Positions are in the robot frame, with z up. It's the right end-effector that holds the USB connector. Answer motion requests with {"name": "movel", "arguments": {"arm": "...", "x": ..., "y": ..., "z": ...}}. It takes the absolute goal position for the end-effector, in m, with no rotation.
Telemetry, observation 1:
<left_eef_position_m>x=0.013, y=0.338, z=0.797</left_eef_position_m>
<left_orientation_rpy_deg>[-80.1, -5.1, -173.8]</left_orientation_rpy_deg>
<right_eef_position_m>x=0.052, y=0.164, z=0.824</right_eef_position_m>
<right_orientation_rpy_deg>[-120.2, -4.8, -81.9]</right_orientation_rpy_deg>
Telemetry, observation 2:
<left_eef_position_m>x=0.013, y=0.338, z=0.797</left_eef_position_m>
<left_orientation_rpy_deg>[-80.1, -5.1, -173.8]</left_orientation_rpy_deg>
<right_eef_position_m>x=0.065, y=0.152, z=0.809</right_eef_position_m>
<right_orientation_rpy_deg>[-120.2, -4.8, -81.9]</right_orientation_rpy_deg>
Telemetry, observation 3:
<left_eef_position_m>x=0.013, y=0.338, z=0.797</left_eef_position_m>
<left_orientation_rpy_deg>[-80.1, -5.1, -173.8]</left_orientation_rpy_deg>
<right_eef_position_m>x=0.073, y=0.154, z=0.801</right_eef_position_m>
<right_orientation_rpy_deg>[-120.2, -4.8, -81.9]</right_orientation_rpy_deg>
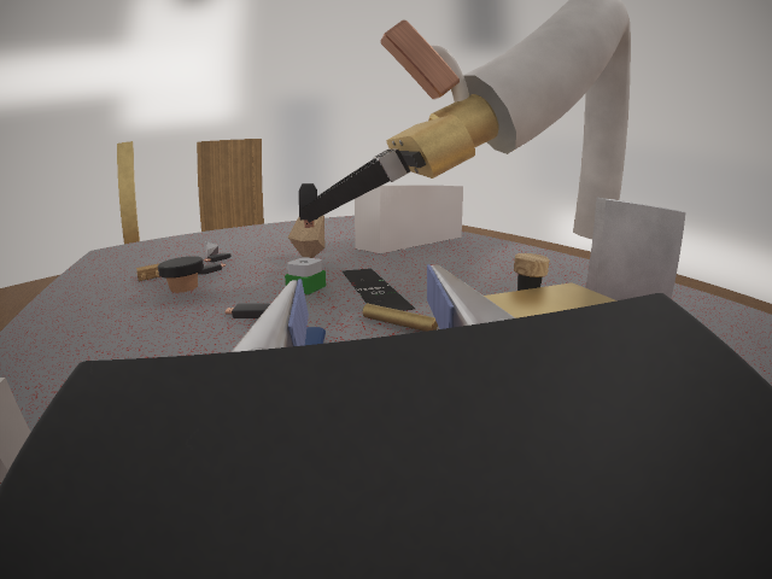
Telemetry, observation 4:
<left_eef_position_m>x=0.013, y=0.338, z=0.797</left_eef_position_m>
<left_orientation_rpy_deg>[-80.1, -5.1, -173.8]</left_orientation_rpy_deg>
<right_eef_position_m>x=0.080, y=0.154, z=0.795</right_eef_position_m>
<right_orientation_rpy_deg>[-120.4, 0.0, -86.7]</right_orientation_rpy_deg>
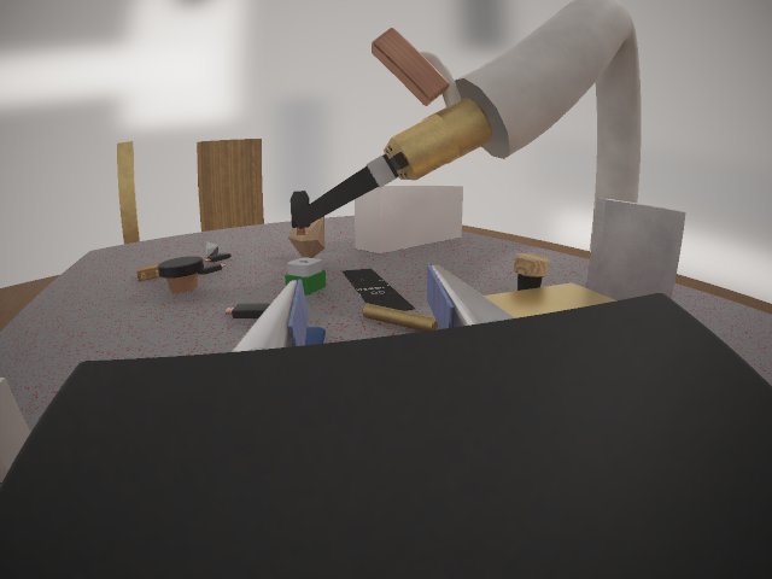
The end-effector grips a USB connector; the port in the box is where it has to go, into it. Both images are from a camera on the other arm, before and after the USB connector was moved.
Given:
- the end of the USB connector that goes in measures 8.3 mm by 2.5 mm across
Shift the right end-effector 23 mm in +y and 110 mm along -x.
{"name": "movel", "arguments": {"arm": "right", "x": -0.030, "y": 0.177, "z": 0.795}}

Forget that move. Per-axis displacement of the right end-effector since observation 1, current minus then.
x=0.028, y=-0.010, z=-0.029
